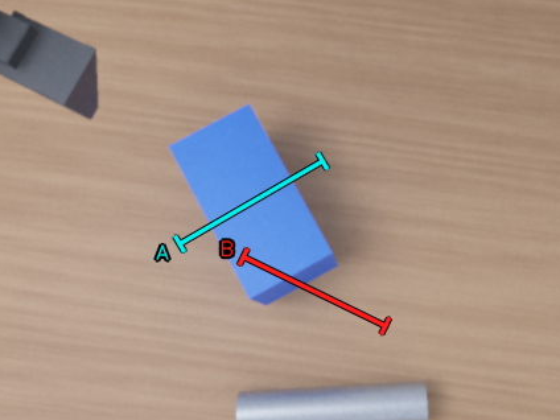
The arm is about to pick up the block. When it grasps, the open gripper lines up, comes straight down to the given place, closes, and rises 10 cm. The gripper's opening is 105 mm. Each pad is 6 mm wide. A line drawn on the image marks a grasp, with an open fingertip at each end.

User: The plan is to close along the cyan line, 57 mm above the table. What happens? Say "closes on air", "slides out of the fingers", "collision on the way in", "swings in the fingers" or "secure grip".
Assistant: secure grip
